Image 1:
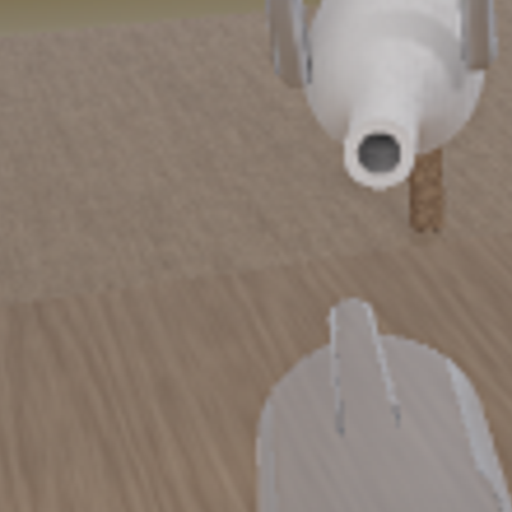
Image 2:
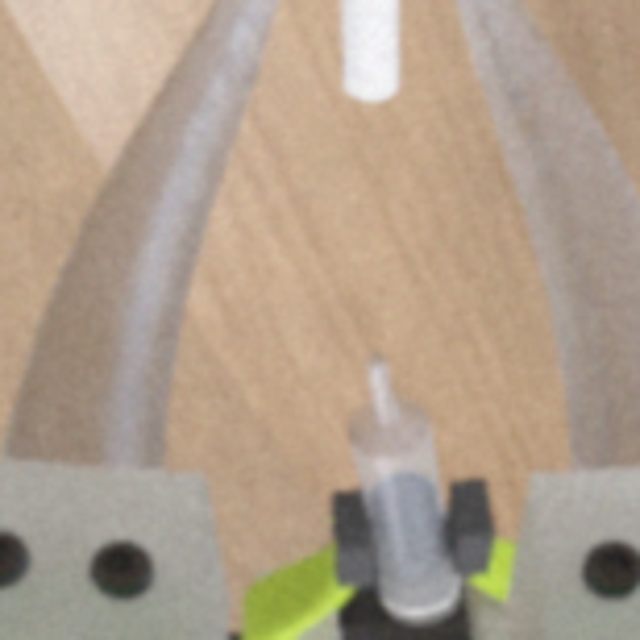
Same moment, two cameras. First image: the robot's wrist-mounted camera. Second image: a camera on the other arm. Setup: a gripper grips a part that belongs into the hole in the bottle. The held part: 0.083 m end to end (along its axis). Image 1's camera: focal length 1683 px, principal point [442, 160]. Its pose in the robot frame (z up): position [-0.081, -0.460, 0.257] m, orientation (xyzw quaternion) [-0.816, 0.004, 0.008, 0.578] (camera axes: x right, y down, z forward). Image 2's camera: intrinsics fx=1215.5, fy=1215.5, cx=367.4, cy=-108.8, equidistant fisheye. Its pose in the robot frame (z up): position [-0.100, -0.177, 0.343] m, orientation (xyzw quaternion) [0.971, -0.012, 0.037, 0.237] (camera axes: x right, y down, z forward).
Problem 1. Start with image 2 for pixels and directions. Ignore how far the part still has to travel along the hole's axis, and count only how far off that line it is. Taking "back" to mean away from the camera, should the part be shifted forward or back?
back
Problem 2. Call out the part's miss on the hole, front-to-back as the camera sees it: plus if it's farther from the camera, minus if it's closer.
-1.4 mm
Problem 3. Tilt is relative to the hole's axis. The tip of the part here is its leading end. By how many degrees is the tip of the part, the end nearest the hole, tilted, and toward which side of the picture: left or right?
6.6° to the left
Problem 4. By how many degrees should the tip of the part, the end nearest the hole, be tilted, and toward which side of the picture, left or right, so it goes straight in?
6.6° to the right
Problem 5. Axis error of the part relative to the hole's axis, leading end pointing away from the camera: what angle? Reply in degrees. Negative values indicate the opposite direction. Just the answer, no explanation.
-4.3
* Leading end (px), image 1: [351, 318]
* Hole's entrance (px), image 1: [379, 153]
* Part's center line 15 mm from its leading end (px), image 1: [366, 407]
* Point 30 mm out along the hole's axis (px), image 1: [366, 234]
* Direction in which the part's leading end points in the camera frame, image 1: [-0.12, -0.31, 0.94]
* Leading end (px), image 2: [375, 358]
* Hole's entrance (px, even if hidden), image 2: [371, 85]
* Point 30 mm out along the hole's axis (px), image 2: [373, 240]
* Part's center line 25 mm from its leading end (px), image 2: [392, 442]
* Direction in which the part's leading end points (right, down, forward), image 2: [-0.13, -0.88, -0.45]
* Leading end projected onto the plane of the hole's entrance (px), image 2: [372, 90]
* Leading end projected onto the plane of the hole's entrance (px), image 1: [379, 141]
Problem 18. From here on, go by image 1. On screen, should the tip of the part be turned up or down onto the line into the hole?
down
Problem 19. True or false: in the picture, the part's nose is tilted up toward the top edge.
True
